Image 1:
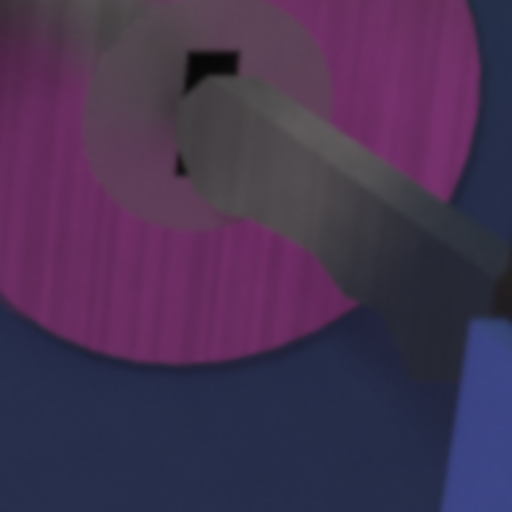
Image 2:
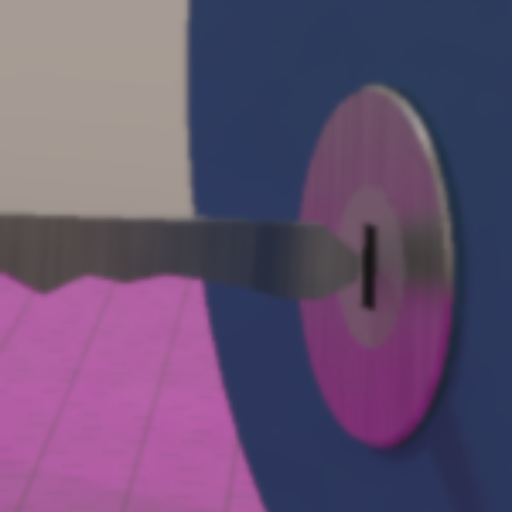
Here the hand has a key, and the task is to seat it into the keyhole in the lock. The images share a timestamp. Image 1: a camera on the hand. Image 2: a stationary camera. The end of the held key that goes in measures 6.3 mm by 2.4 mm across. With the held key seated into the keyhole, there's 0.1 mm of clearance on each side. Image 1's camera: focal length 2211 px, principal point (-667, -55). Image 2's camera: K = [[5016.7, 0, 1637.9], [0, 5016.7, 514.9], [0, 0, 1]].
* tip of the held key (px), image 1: (200, 121)
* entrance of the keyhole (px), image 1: (207, 113)
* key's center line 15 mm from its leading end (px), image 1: (342, 229)
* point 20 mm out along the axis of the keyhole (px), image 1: (402, 279)
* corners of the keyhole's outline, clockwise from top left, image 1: (187, 50), (240, 49), (226, 175), (174, 176)
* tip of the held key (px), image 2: (352, 266)
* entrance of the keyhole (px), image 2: (369, 266)
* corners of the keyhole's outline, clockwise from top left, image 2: (364, 222), (378, 225), (375, 311), (361, 307)
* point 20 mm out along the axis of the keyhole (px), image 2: (113, 267)
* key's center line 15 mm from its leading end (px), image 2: (162, 259)
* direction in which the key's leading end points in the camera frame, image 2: [0.78, 0.00, 0.62]
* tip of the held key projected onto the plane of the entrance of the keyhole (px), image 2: (365, 266)
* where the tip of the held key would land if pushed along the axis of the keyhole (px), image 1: (192, 114)

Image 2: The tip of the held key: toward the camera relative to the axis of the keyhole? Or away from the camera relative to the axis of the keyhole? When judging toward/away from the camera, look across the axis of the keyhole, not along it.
away

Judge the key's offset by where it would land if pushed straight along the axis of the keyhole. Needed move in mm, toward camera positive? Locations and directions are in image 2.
0.7 mm

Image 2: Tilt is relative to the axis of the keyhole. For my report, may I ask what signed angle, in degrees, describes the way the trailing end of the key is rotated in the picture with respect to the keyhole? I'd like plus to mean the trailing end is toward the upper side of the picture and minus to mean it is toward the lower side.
+2°

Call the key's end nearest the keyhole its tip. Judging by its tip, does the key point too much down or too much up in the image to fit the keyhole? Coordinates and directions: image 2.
down
